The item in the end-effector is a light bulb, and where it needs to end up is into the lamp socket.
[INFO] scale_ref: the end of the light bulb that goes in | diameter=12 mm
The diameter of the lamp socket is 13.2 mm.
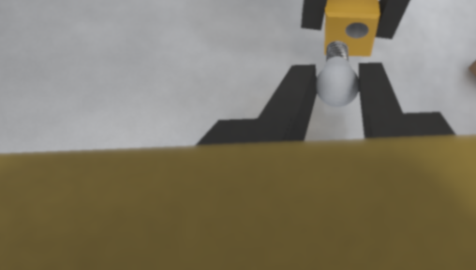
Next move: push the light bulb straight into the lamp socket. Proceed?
No. Swing the light bulb's tail end 5 degrees away from the camera, pivoting on its leading end. Move the light bulb 11 mm right and 2 mm toward the camera. Then push it straight in.
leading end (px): (337, 48)
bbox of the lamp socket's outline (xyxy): [345, 22, 368, 38]
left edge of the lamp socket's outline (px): (345, 30)
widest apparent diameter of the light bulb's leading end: 21 px
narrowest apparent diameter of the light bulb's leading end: 15 px
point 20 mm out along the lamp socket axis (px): (358, 59)
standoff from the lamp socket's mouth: 11 mm
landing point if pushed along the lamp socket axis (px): (337, 32)
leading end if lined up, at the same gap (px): (357, 45)
